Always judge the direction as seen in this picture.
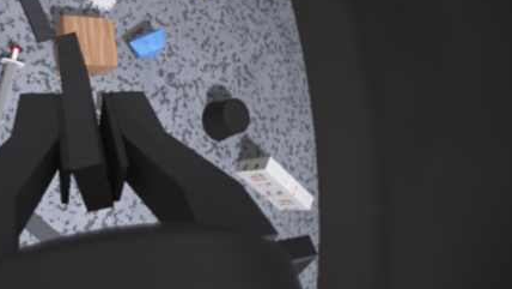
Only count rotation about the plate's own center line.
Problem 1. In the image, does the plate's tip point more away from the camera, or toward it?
away
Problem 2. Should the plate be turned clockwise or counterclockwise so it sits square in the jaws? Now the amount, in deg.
clockwise, 18°
